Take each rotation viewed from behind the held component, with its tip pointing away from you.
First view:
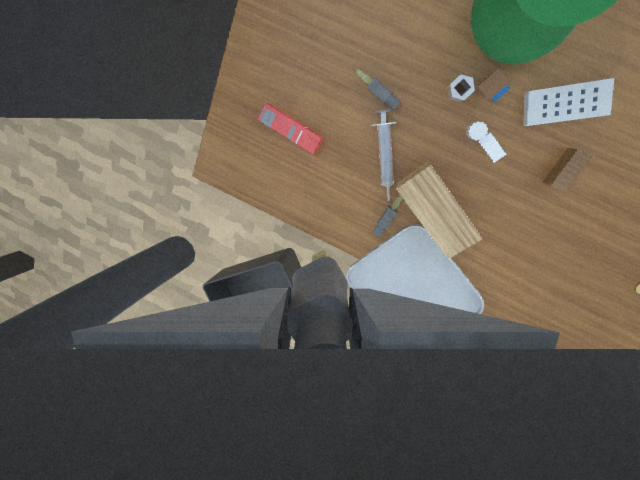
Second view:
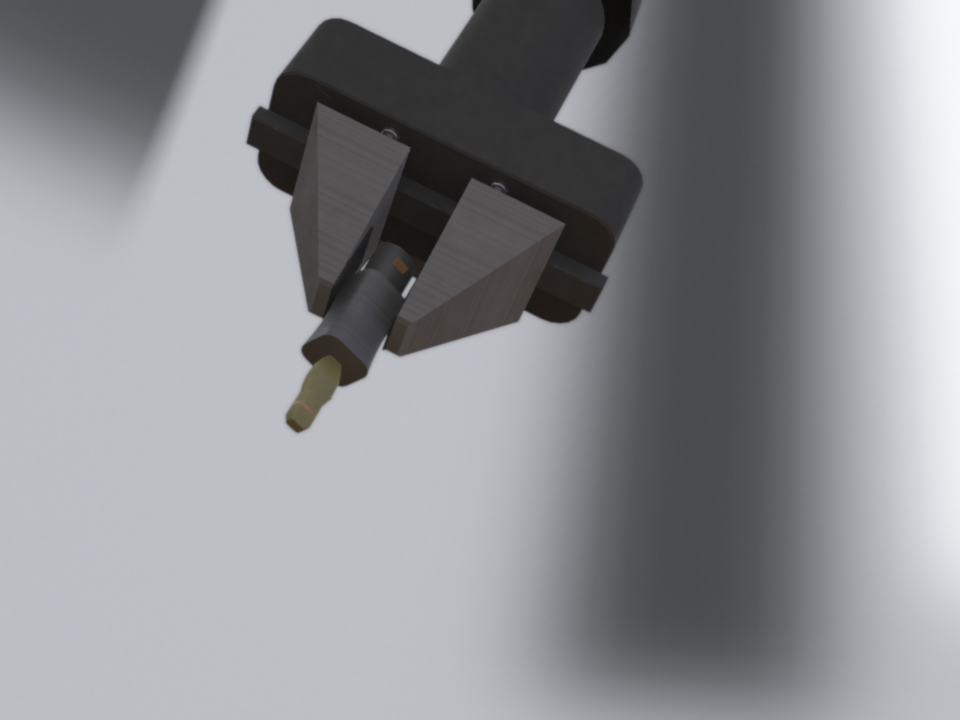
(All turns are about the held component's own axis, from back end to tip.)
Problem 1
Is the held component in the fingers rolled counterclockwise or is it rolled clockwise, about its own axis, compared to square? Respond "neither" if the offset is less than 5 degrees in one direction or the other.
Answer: Counterclockwise
